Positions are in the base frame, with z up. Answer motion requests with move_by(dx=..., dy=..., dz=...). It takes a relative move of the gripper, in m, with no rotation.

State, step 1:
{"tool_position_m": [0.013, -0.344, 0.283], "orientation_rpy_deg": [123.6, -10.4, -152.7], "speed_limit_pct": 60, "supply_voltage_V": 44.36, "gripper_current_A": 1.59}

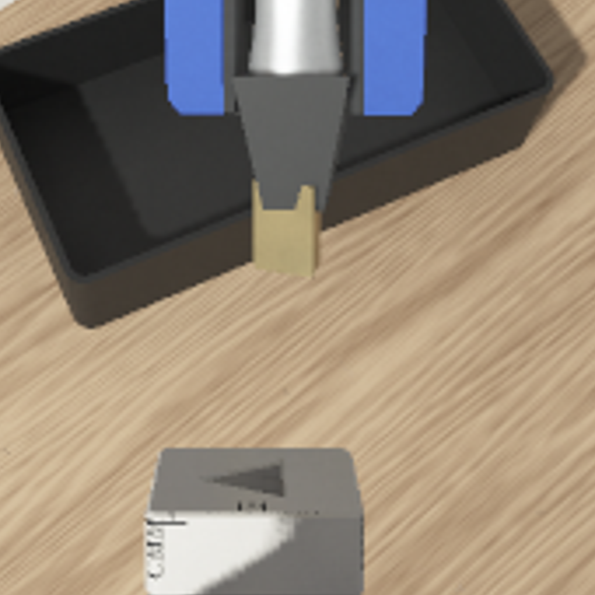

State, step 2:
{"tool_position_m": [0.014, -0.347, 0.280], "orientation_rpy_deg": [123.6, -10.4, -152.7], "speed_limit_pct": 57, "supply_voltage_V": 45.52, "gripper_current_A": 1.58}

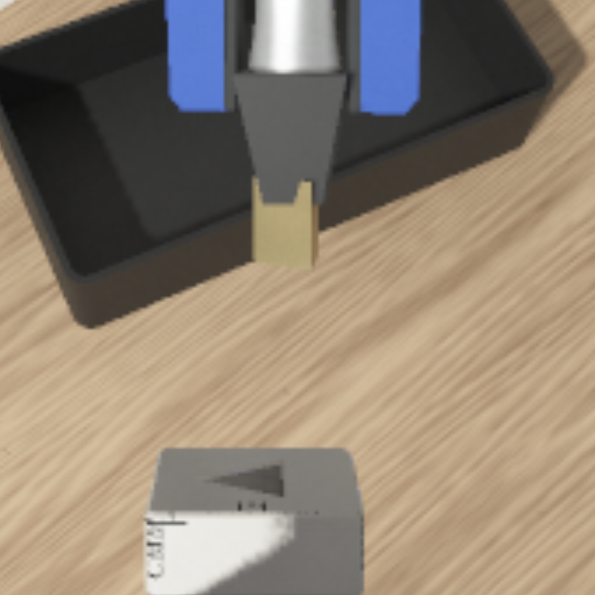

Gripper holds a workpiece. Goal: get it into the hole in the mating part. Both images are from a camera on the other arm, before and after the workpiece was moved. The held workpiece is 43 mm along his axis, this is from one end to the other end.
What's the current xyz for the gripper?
[0.014, -0.347, 0.280]

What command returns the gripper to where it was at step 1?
move_by(dx=-0.001, dy=0.003, dz=0.003)
